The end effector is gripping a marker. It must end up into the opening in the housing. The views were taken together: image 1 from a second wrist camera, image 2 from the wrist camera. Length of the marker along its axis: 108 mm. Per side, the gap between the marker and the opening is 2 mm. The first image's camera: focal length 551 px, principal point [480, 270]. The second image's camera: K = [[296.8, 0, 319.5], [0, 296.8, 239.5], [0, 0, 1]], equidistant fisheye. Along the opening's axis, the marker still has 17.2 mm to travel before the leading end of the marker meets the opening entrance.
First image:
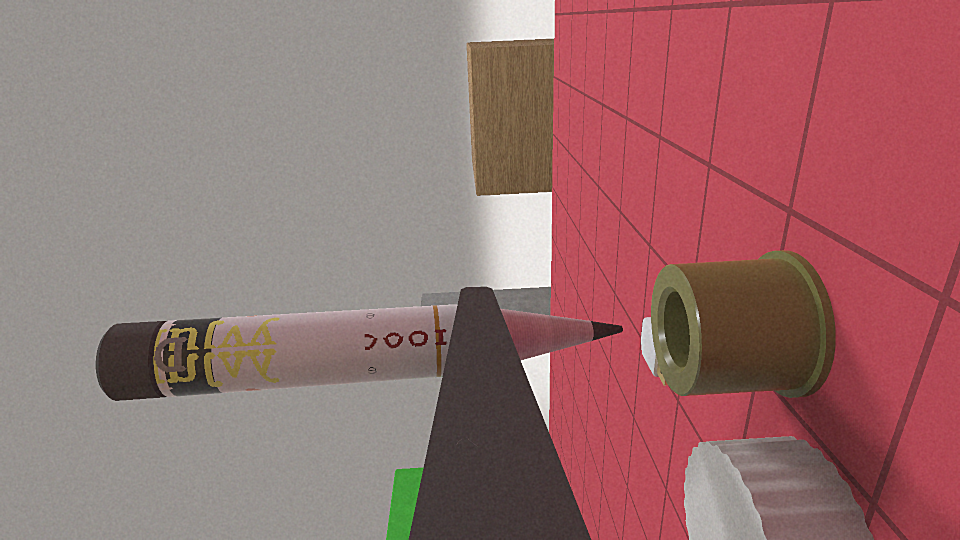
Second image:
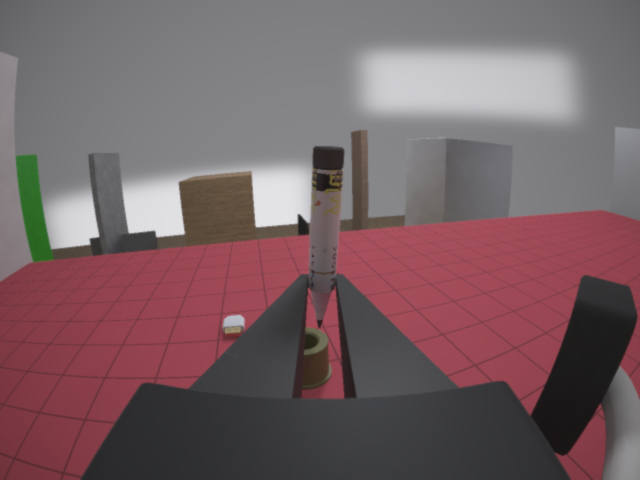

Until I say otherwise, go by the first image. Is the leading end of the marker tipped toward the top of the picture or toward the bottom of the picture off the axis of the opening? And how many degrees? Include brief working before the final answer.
Leading end at [621, 328]
50 mm back along its center line: [402, 343]
If it were straight, that would be at [404, 341]
The difference has a component of 1.7 px toward the bottom of the picture
At about 4.52 px/mm, that's 1.7 / 4.52 = 0.4 mm
Its back end leans asin(0.4 / 50) = 0° that way
So: 0°

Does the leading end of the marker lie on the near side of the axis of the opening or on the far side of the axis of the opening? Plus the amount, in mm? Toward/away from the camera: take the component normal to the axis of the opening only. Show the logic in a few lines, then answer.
The first image: leading end at [621, 328], opening at [672, 329]
The second image: leading end at [319, 327], opening at [303, 340]
Let g be the gap along the axis, d the offset away from the first image's camera, and s the offset downward in the first image
s ≈ -0.8 mm
In the first image it looks 11.0 mm out along the axis: 0.94 g + 0.34 d = 11.0
In the second image it looks 10.2 mm across the axis (right is positive): -0.64 d - 0.77 s = 10.2
Solving: g = 17.1 mm, d = -15.0 mm
So: 15.0 mm to the near side

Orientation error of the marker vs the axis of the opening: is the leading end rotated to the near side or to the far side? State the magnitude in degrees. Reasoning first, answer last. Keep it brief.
If it were straight, the marker would be seen about 75° from end-on
It's seen about 68° from end-on
Its back end leans 75 - 68 = 7° to the near side, so its leading end points to the far side
So: 7° to the far side

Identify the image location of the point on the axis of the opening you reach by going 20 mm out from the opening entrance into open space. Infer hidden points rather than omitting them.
[595, 333]

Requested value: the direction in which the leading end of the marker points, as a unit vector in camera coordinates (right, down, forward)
[0.99, -0.05, 0.13]

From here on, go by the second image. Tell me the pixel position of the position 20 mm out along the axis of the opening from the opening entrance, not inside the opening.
[302, 315]

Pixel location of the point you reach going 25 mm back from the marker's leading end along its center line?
[321, 293]

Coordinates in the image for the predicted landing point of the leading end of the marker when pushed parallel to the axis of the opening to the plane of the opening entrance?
[320, 348]

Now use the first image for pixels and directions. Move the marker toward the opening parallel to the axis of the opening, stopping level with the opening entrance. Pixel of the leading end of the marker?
[695, 324]
